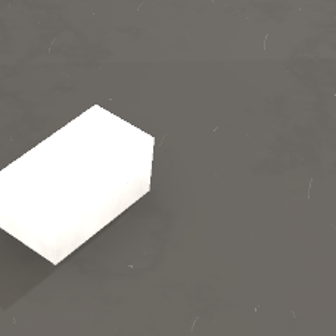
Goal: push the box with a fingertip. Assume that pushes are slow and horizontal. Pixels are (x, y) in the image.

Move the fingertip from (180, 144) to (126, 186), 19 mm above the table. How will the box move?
It slides, and turns clockwise by about 15° (seen from above).
